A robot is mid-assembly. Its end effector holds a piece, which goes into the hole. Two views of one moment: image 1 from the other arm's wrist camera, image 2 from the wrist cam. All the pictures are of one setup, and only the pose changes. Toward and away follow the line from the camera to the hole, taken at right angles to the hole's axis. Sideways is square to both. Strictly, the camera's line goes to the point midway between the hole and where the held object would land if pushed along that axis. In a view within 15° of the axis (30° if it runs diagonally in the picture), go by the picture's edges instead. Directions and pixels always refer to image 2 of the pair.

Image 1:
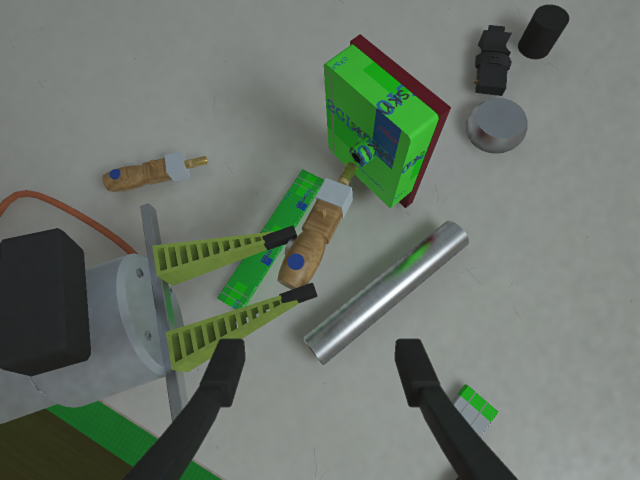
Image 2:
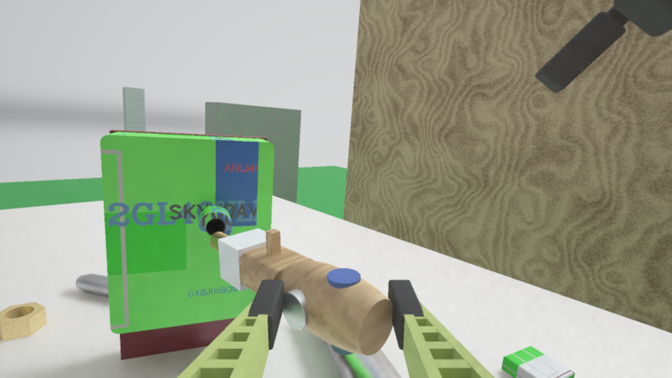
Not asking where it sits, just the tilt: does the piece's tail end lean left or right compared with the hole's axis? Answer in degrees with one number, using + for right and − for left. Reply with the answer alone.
23.6
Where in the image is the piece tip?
(217, 239)
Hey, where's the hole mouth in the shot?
(215, 227)
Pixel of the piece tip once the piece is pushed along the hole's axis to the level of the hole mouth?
(216, 237)
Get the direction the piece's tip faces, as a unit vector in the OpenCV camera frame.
[-0.71, -0.16, 0.68]

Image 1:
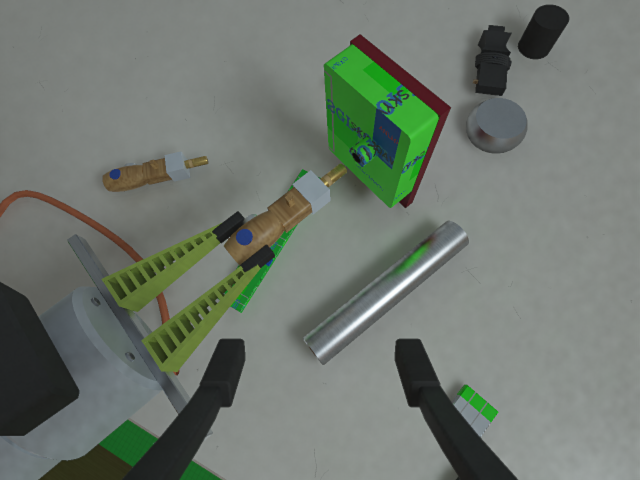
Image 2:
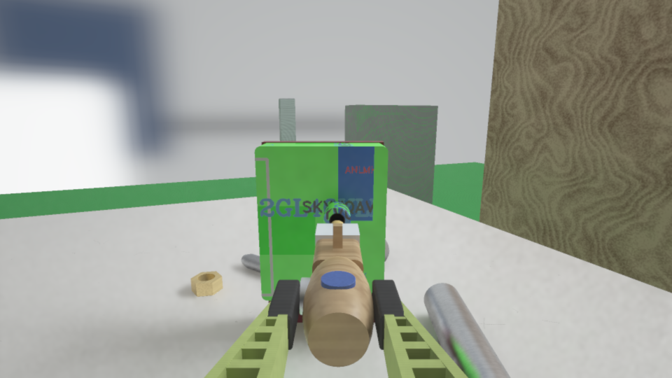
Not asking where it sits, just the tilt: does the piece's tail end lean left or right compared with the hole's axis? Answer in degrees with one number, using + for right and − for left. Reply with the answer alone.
0.0
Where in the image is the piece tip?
(337, 227)
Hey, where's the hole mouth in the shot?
(337, 220)
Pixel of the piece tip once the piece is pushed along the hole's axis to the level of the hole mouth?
(337, 220)
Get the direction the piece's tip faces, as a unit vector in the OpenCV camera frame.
[0.00, -0.21, 0.98]

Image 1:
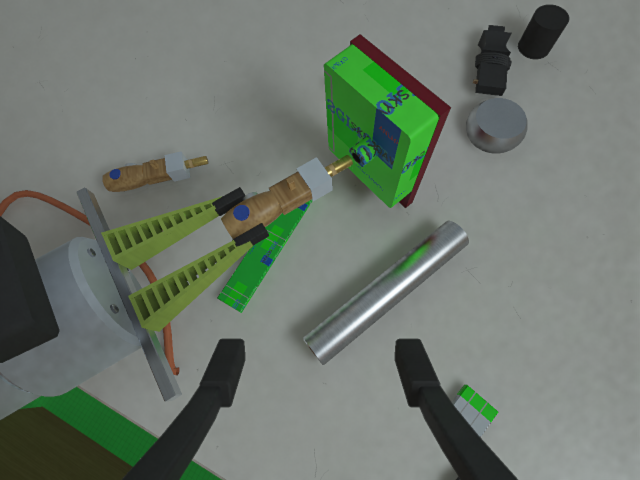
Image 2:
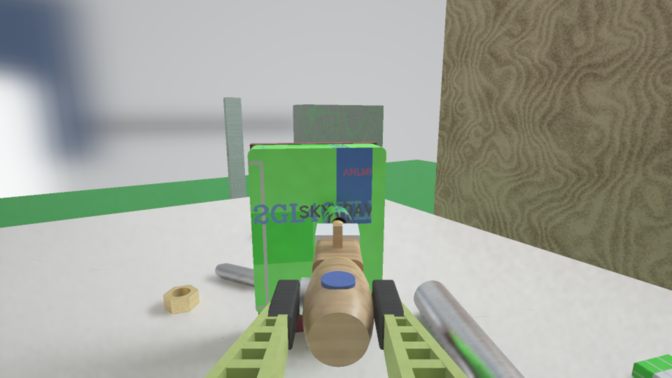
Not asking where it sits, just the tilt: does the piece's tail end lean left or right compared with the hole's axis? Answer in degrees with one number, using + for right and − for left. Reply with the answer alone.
-7.9
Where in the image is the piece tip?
(337, 227)
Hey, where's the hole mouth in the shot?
(339, 225)
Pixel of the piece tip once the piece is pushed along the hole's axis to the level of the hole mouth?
(336, 224)
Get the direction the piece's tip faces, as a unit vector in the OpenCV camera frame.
[0.00, -0.21, 0.98]

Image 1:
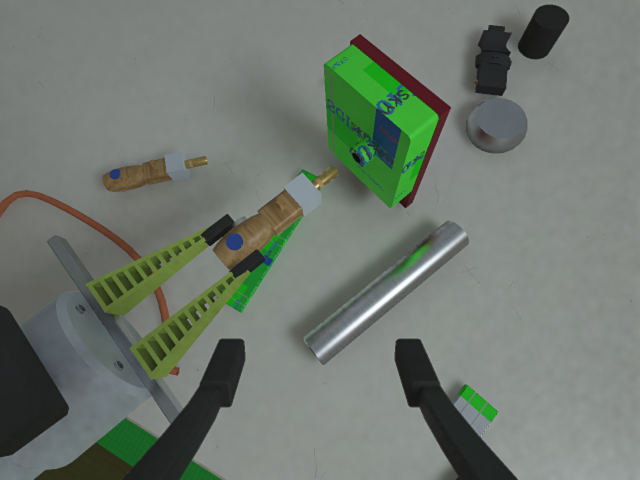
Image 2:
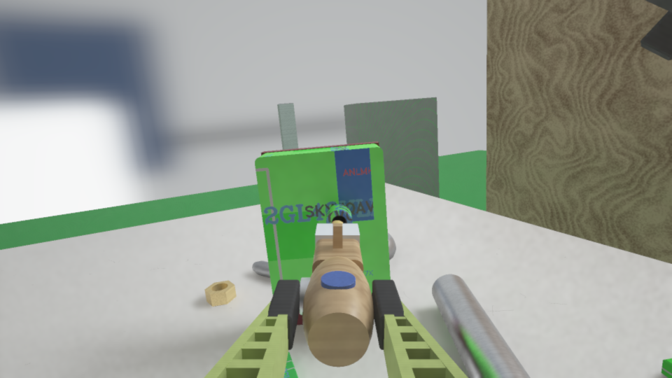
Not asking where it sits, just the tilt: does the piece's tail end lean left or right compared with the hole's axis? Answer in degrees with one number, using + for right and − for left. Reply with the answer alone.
0.0
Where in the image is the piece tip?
(337, 227)
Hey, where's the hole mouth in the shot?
(339, 222)
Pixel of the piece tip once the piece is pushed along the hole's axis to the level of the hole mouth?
(337, 217)
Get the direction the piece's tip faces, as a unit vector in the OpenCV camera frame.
[0.00, -0.21, 0.98]
